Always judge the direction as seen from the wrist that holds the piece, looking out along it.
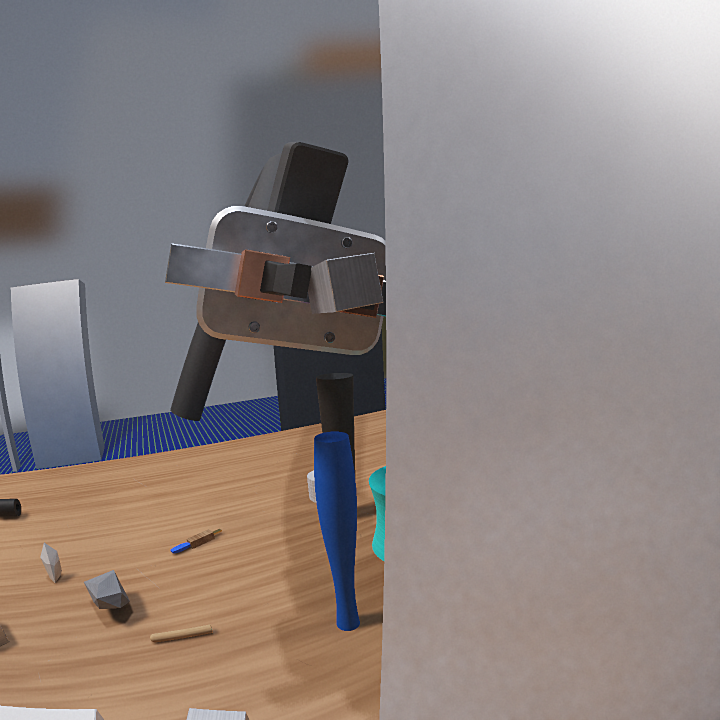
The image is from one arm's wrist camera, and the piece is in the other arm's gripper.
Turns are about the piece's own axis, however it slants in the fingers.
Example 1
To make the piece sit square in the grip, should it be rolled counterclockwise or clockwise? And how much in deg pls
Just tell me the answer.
20° counterclockwise

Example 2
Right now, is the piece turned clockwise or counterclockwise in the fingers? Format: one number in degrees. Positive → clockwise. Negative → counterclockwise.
20
